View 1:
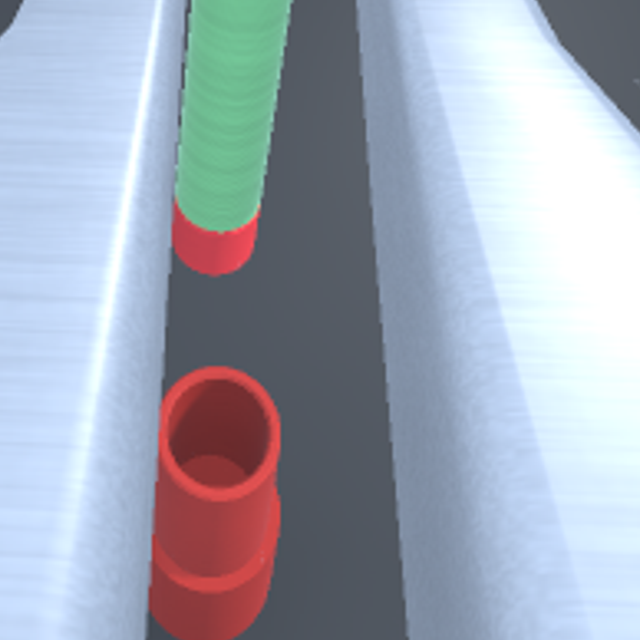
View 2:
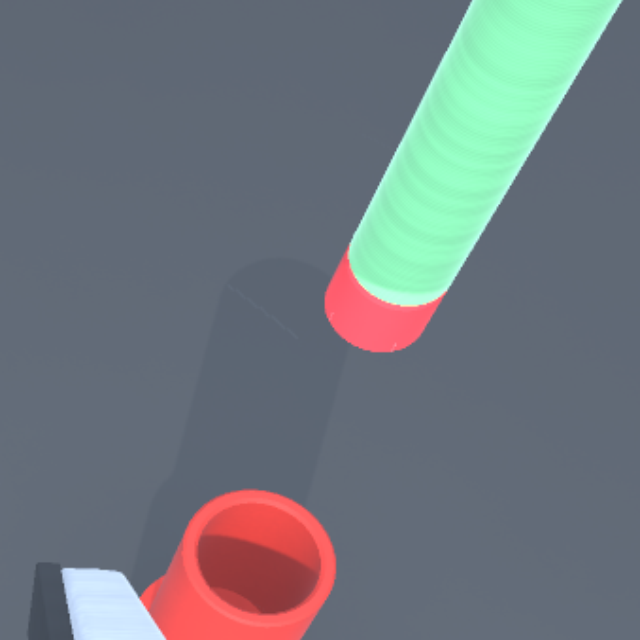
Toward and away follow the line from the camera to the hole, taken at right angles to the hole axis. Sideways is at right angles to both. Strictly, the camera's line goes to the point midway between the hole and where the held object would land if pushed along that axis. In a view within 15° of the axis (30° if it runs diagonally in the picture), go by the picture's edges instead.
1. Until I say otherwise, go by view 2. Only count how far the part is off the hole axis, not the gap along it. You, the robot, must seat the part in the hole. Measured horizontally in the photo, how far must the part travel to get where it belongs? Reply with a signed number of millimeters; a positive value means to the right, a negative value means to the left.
+2 mm
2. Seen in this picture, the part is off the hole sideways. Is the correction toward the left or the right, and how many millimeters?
Toward the right, 2 mm
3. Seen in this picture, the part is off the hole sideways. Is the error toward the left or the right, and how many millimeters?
Toward the left, 2 mm
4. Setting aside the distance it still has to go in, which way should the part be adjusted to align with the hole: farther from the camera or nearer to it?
Nearer
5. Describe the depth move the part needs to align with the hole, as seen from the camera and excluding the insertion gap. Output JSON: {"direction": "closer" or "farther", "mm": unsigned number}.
{"direction": "closer", "mm": 3}
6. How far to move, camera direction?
3 mm toward the camera.
